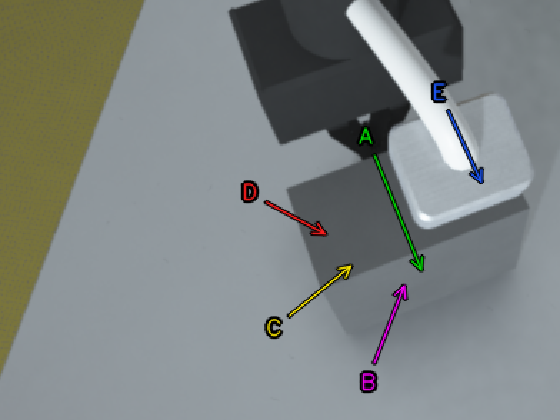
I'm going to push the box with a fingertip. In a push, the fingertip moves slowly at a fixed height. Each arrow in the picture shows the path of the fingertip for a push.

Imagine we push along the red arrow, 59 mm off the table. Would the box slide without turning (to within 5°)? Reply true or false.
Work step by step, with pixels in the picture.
The push goes from (266, 202) to (324, 233).
In the picture, it goes mostly right.
The center of mass is at (411, 232). Projected to the push's height, it's at (410, 224).
The push's line passes below the center of mass.
Pushing right, below the center of mass, turns it counterclockwise.
Answer: false
